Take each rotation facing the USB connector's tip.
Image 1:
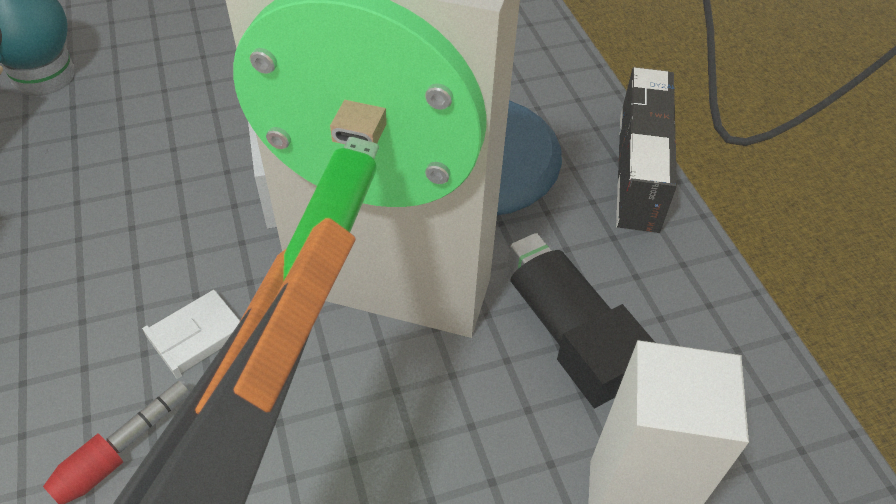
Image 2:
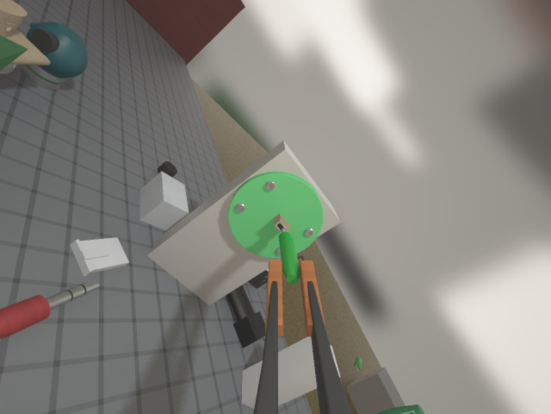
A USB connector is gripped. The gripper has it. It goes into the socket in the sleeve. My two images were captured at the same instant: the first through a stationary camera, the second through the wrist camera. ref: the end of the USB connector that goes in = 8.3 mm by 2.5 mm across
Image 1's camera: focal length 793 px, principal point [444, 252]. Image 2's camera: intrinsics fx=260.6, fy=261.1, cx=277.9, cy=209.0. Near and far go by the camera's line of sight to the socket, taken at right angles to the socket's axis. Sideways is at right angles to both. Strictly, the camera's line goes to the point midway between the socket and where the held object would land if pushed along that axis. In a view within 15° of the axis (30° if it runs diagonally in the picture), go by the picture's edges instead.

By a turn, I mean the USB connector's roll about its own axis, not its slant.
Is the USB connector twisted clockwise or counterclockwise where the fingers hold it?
Clockwise
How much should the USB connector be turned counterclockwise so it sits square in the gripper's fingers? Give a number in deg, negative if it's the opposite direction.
31
